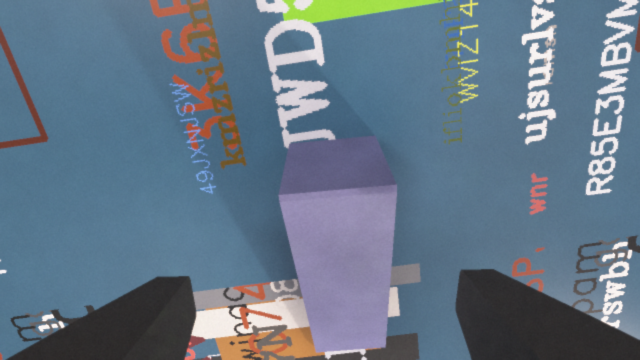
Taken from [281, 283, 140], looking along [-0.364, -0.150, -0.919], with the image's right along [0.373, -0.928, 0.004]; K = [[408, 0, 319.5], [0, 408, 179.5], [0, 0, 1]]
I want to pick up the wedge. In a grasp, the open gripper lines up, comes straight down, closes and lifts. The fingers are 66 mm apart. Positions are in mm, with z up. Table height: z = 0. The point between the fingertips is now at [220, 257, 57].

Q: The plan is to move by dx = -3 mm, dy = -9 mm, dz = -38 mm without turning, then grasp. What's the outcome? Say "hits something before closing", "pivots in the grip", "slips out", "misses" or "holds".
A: holds

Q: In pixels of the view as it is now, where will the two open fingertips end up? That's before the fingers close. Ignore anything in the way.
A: [247, 236] and [441, 231]
